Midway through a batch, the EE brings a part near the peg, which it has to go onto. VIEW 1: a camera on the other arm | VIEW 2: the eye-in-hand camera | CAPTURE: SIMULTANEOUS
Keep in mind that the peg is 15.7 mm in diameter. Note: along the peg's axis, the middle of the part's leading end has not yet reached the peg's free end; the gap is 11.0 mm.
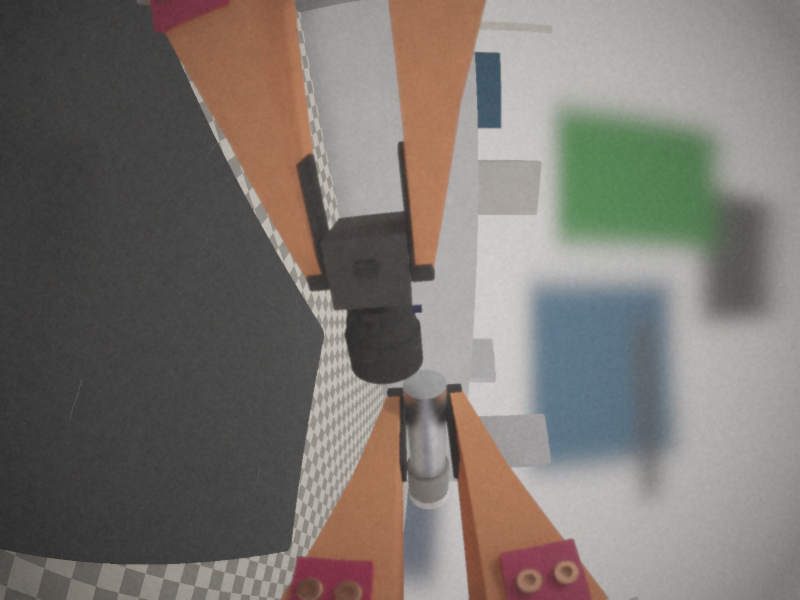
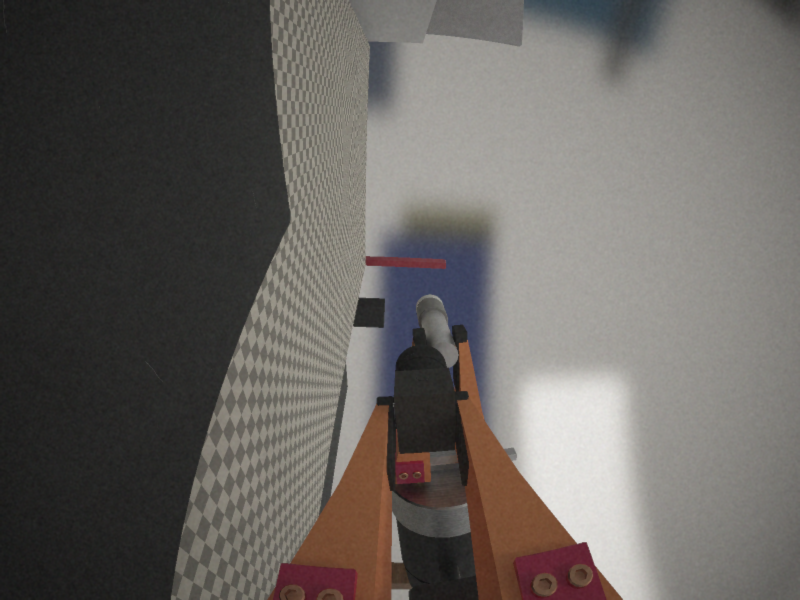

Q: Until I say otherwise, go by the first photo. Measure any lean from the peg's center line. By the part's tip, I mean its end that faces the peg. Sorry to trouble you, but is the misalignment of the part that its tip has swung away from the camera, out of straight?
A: No

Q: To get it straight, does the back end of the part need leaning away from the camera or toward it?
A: Toward the camera

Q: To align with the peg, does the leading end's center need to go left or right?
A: Right

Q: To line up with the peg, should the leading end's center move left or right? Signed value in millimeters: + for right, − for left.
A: 12.3
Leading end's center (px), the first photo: [387, 361]
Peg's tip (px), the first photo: [424, 383]
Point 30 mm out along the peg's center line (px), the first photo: [420, 311]
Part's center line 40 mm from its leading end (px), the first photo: [370, 248]
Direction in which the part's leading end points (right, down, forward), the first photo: [0.10, 0.89, 0.45]
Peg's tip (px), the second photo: [443, 356]
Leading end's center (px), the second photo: [420, 367]
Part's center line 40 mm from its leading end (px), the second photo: [425, 414]
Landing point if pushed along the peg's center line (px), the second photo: [419, 357]
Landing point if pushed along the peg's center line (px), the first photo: [390, 385]

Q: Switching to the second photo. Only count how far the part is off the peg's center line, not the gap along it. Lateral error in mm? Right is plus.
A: -12.1 mm

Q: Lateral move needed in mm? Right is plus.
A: 12.1 mm
